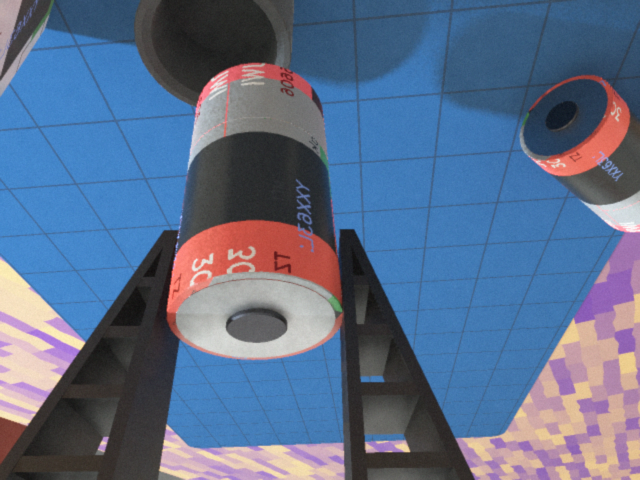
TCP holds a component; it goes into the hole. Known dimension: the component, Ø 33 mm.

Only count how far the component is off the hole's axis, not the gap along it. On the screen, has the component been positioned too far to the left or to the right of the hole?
It has been positioned too far to the right.
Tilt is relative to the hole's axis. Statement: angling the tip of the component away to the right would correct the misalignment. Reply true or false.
true
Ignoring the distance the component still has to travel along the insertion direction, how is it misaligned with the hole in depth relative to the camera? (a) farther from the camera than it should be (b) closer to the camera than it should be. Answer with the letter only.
a
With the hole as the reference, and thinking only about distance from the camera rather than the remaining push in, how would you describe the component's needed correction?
Closer to the camera
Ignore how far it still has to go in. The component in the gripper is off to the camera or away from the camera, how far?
Away from the camera, 4.9 mm.
